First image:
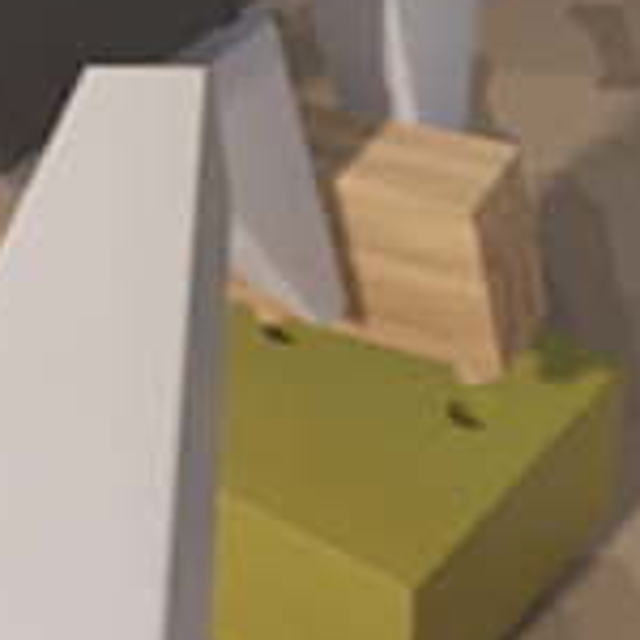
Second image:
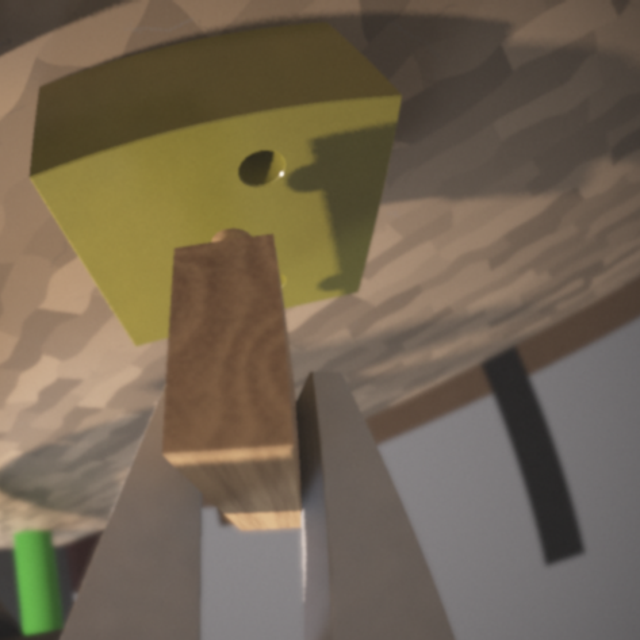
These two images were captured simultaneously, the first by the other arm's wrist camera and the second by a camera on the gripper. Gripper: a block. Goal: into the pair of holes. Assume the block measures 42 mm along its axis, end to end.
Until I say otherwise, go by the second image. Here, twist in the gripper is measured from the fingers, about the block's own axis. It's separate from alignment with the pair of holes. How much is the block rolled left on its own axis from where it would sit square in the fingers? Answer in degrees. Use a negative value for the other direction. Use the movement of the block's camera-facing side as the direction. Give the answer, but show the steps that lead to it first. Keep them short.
Across its leading end, its midline runs from [232, 306] to [266, 302]
Square in the fingers, that would run from [232, 304] to [266, 305]
So it's rolled about 14° left
=> +14
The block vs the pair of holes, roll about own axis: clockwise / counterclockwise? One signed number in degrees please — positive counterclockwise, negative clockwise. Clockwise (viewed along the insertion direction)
+4
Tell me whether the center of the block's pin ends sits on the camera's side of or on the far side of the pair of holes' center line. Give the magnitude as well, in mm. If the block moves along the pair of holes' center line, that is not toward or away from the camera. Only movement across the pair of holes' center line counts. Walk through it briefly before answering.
The second image: leading end at [249, 304], pair of holes at [266, 234]
The first image: leading end at [375, 338], pair of holes at [377, 367]
Let g be the gap along the axis, d the offset away from the second image's camera, and s the offset to the right in the second image
s ≈ -8.5 mm
In the second image it looks 12.6 mm out along the axis: 0.77 g + 0.63 d + 0.03 s = 12.6
In the first image it looks 4.7 mm out along the axis: 0.77 g - 0.28 d + 0.57 s = 4.7
Solving: g = 13.7 mm, d = 3.6 mm
=> far side, 3.6 mm
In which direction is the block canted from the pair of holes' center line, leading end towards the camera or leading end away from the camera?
away
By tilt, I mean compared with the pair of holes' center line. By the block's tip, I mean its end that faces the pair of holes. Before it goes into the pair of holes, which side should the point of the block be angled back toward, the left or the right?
It should be angled back toward the left.
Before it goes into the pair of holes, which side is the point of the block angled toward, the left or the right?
It's angled toward the right.
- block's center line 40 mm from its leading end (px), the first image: [325, 149]
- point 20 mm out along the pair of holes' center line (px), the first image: [378, 273]
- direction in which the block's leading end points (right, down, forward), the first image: [0.18, 0.75, 0.64]
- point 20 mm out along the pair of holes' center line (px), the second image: [293, 308]
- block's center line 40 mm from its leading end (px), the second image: [256, 493]
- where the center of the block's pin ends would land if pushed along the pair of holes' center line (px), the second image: [234, 256]
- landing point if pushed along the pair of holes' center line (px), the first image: [375, 403]
